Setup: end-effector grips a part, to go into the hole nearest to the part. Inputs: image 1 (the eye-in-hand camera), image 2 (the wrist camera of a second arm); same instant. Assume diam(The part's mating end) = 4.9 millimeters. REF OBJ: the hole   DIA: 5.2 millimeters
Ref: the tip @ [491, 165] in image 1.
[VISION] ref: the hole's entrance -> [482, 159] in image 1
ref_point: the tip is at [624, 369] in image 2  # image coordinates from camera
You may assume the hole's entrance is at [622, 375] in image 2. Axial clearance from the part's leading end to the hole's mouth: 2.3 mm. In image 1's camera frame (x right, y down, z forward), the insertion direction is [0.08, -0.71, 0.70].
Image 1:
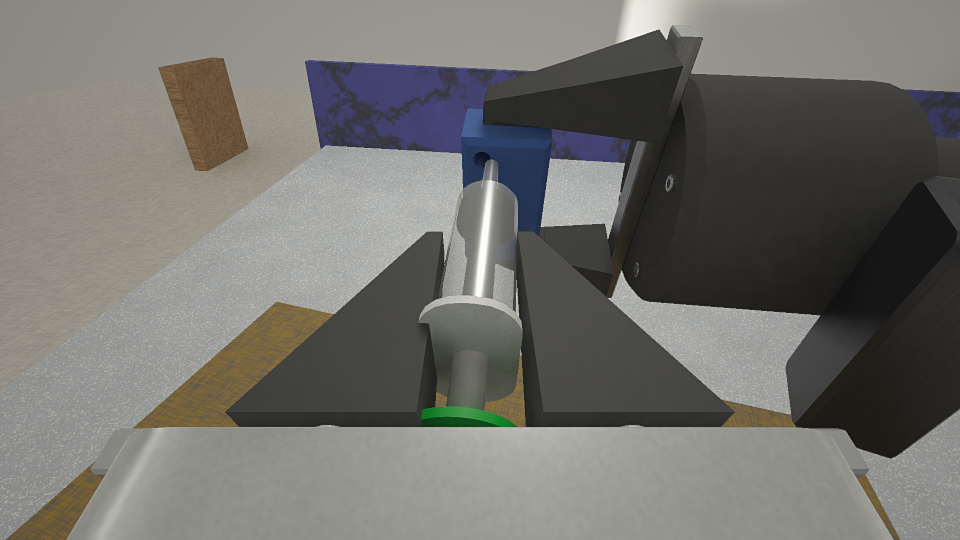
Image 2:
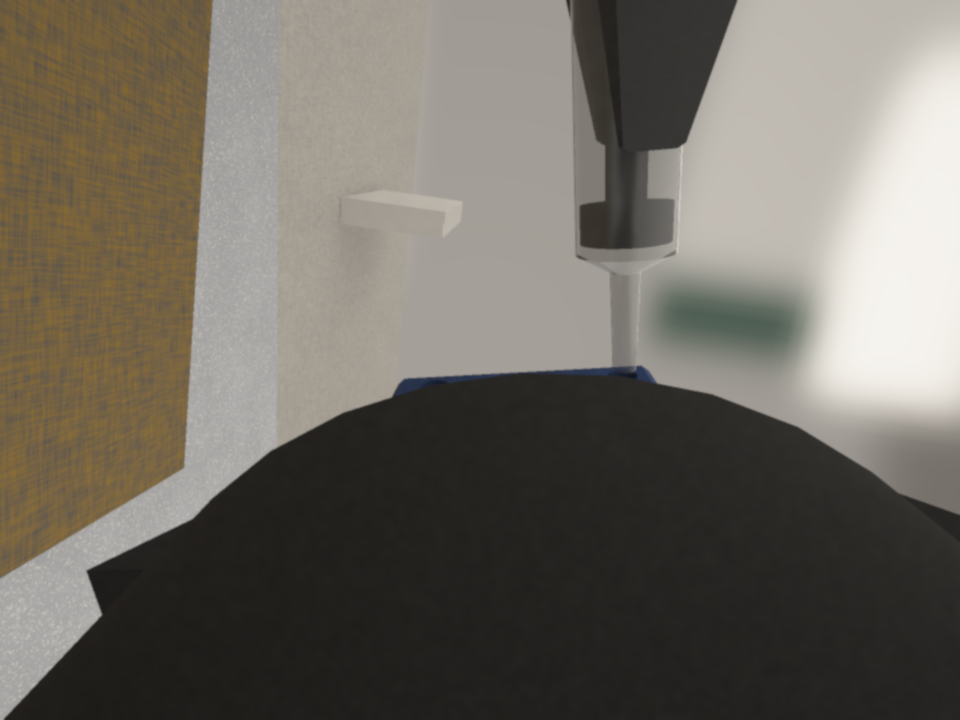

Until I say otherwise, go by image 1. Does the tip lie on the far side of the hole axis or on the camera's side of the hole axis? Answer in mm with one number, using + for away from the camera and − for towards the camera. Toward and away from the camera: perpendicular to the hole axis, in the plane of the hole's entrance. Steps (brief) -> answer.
Image 1: tip at [491, 165], hole at [482, 159]
Image 2: tip at [624, 369], hole at [622, 375]
Let g be the gap along the axis, d the offset away from image 1's camera, and s the offset to the right in image 1
s ≈ 3.0 mm
In image 1 it looks 1.2 mm out along the axis: 0.51 g + 0.86 d - 0.02 s = 1.2
In image 2 it looks 1.1 mm out along the axis: 0.93 g - 0.03 d - 0.37 s = 1.1
Solving: g = 2.4 mm, d = 0.1 mm
Answer: 0.1
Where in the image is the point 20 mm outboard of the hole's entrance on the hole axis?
[476, 200]
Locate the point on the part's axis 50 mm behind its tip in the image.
[477, 295]
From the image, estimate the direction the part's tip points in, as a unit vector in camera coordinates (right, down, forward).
[0.08, -0.71, 0.70]
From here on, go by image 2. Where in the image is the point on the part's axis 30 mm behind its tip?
[626, 186]
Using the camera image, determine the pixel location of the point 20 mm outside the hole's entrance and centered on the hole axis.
[623, 263]
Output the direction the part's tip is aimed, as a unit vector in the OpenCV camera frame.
[0.08, 0.94, 0.33]
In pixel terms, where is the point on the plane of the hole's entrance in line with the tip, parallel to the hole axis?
[623, 381]
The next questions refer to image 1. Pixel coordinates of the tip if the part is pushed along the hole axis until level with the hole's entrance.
[492, 161]
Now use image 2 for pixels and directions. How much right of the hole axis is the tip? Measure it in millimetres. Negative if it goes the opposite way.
0.3
